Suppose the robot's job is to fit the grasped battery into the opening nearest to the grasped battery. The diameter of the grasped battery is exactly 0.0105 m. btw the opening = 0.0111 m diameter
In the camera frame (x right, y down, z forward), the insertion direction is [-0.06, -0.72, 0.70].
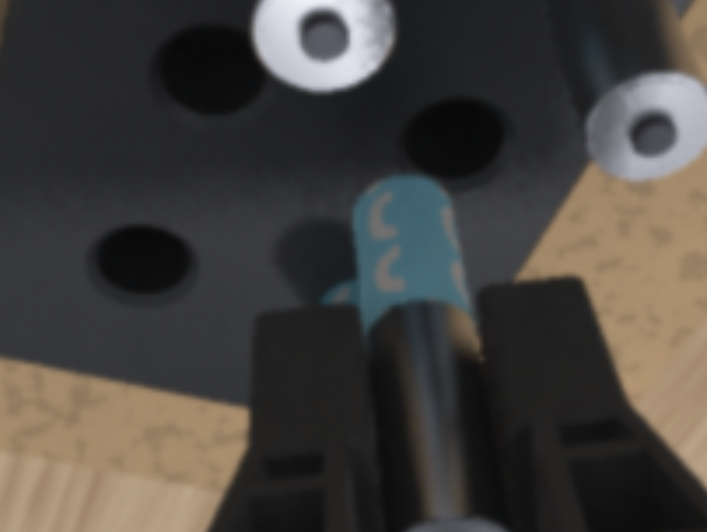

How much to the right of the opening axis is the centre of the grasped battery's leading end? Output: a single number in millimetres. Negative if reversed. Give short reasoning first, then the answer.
Tip at (402, 212), opening at (455, 146)
Gap along the axis ≈ 9.2 mm
Pushed straight in, it lands at (394, 159)
Its miss has a component of 62.4 px to the left
Scale that way ≈ 9.11 px/mm
Offset = 62.4 / 9.11 = 6.8 mm
Final answer: -6.8

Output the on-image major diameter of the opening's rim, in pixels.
101

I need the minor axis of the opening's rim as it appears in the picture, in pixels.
79

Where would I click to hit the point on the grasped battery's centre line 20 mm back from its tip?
(421, 348)

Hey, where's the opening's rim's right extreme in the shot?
(505, 137)

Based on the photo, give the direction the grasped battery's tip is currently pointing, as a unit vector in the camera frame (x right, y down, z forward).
[-0.06, -0.72, 0.70]
